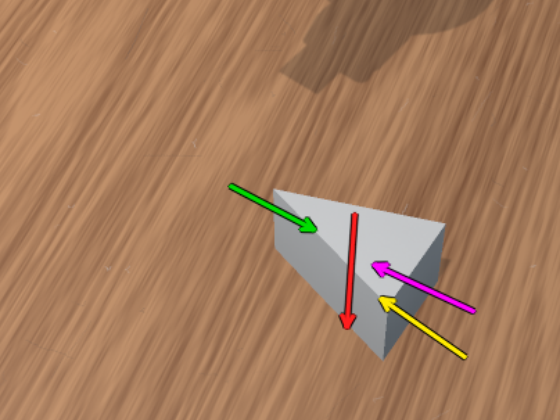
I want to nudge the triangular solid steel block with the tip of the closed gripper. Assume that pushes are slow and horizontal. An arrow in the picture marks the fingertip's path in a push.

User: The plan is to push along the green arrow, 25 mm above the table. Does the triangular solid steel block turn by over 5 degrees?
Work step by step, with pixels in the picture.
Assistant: The push goes from (231, 186) to (313, 229).
In the picture, it goes mostly right.
The center of mass is at (366, 267). Projected to the push's height, it's at (366, 258).
The push's line passes through the center of mass.
Pushing right, through the center of mass, slides it with almost no turn.
Answer: No
